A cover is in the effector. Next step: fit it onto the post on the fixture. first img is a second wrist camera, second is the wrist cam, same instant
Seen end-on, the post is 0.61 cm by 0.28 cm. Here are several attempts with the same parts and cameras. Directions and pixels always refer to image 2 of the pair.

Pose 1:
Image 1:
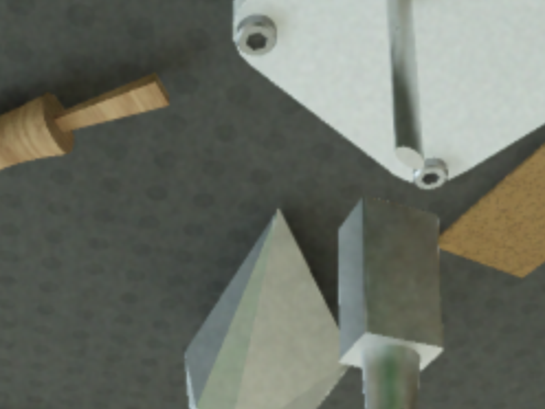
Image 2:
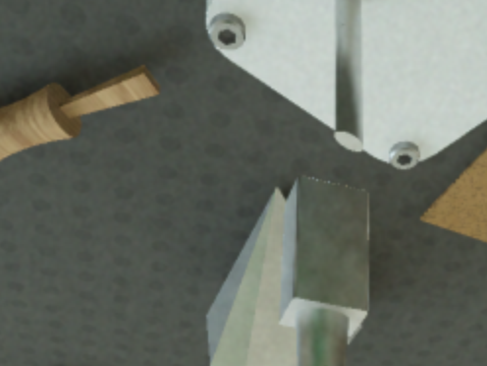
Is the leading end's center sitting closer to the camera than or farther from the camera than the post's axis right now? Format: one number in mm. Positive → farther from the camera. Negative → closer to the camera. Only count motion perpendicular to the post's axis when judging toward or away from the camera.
+0.5
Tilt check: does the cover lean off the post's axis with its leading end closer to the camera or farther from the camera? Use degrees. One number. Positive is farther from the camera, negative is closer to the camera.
-1
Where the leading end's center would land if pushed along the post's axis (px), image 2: [326, 144]
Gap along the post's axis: 10.7 mm

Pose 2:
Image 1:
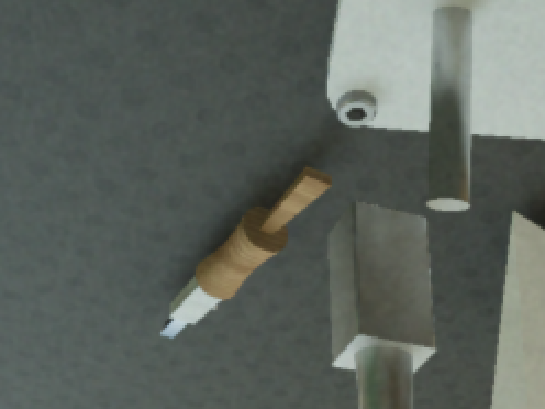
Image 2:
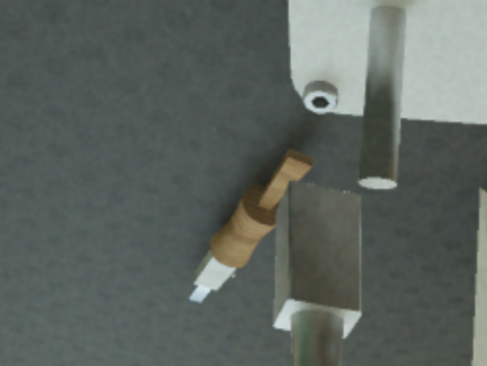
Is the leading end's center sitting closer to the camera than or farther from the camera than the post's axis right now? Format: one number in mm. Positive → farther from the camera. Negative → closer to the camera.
+4.2
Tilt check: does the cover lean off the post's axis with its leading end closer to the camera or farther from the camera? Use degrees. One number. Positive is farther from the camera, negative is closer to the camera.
+5
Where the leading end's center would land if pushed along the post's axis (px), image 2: [318, 194]
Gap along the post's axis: 1.4 mm

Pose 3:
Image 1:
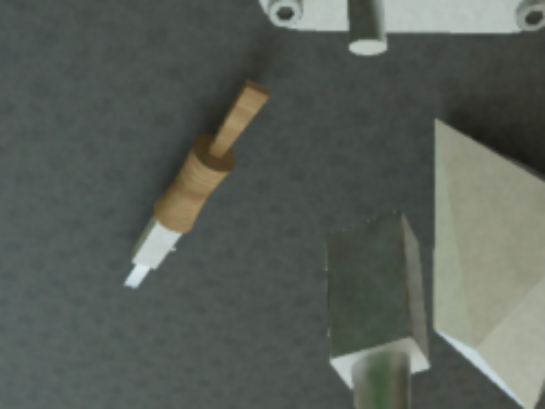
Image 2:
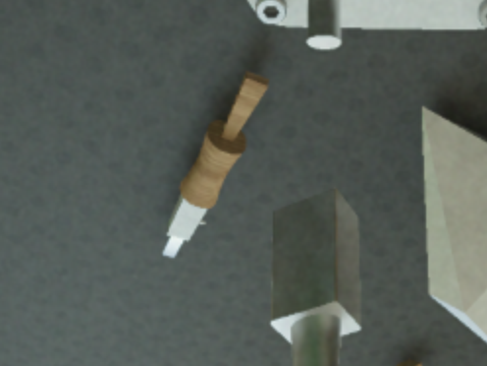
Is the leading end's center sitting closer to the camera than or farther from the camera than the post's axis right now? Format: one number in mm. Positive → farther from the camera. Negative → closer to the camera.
-0.9
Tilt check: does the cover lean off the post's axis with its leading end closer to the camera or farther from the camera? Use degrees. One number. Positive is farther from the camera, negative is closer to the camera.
+3
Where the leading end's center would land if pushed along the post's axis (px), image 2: [317, 38]
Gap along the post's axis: 37.1 mm

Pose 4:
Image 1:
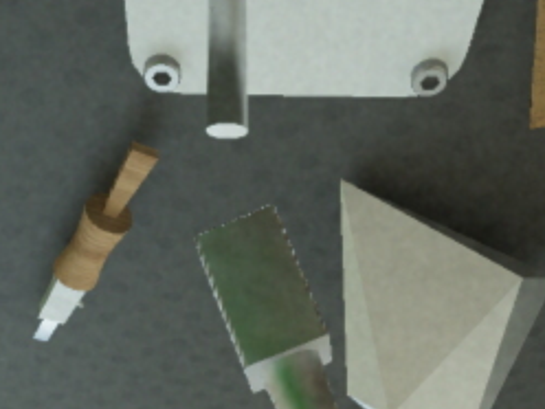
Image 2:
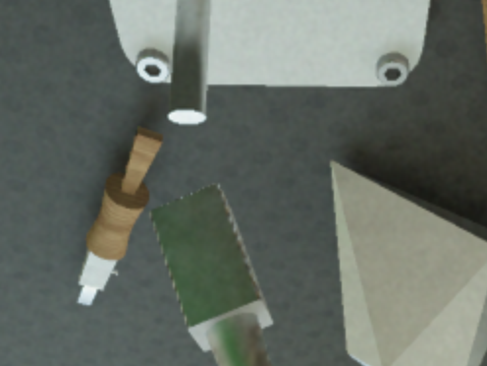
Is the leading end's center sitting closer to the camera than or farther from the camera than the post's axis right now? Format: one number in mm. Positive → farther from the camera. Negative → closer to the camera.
+0.1
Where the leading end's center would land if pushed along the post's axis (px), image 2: [196, 118]
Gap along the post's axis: 17.9 mm
